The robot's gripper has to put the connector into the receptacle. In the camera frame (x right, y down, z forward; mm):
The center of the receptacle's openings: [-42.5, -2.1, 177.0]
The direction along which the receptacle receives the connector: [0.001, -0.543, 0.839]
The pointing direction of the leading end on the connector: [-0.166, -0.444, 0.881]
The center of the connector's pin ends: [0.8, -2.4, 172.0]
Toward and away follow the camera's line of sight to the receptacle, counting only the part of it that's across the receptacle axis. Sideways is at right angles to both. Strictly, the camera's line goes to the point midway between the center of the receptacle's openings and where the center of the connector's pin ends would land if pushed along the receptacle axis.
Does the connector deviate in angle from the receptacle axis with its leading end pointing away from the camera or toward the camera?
away

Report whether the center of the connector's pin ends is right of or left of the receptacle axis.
right

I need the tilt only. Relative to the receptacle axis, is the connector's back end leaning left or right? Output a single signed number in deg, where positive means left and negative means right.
-8

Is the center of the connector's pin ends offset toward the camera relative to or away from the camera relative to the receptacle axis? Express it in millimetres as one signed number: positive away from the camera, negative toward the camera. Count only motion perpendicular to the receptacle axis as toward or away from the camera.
-13
